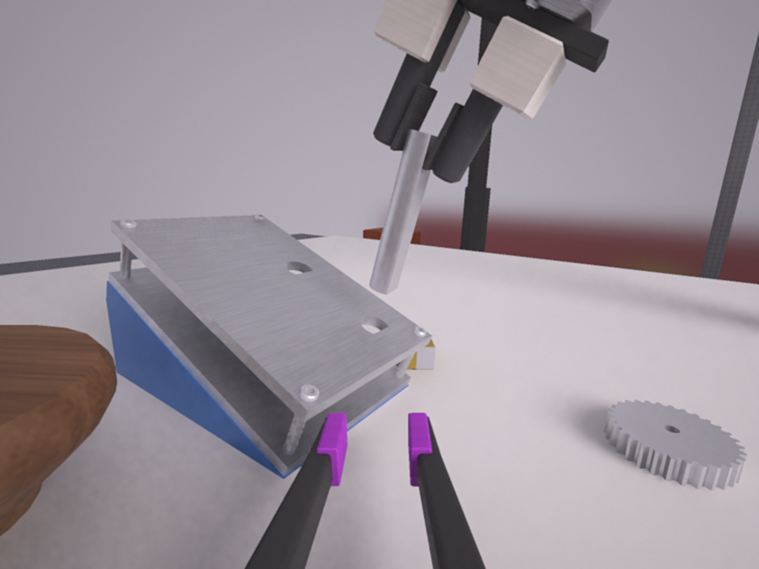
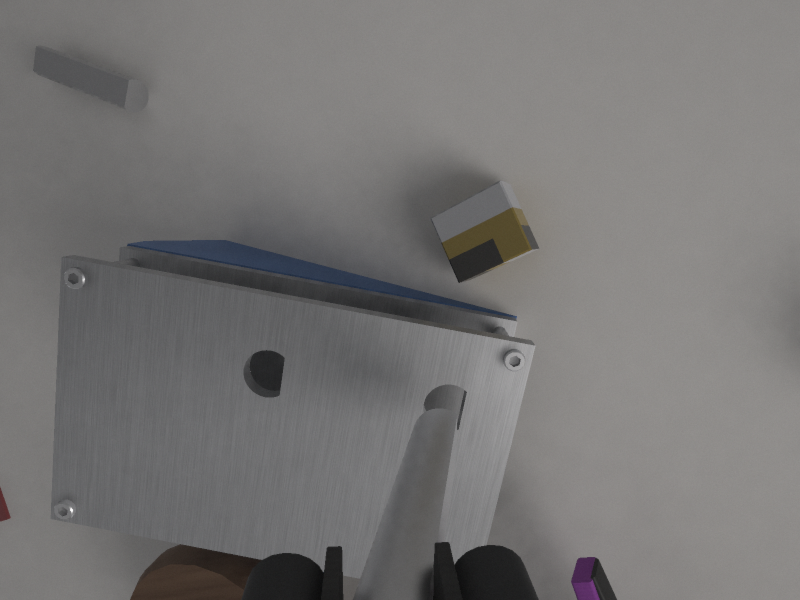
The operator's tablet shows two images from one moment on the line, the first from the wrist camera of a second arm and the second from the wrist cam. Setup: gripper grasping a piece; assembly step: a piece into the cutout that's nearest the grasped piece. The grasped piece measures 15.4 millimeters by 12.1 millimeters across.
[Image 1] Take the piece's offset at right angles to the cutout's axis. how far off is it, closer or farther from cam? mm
farther, 2 mm

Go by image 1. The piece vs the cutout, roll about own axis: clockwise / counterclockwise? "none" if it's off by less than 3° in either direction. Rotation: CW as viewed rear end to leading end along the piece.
counterclockwise

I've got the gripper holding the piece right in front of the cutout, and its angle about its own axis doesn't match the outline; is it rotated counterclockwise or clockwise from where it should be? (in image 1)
It's rotated 10° counterclockwise from where it should be.

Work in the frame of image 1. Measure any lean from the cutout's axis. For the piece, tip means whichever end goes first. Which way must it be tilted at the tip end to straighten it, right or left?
left

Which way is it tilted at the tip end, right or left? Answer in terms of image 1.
right

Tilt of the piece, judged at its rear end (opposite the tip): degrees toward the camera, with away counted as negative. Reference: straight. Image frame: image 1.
-3°

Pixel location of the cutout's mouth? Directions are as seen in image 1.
[374, 325]

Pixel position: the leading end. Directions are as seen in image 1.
[384, 288]

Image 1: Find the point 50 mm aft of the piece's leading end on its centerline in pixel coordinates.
[411, 186]

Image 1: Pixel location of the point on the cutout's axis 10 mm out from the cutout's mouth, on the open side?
[381, 309]

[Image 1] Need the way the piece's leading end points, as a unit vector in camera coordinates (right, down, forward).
[-0.24, 0.90, 0.37]

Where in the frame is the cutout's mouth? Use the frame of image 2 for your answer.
[448, 408]

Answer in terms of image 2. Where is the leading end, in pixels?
[440, 434]

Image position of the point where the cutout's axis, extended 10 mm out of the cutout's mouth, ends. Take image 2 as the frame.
[449, 422]

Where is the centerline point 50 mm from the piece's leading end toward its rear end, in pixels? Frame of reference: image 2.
[414, 554]

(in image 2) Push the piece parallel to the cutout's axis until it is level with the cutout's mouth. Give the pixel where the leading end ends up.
[438, 404]

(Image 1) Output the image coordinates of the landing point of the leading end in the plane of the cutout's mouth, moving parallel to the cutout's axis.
[370, 321]

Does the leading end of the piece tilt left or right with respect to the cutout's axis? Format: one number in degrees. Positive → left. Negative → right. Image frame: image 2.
-7

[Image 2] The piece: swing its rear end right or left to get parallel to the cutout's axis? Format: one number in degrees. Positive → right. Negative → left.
7
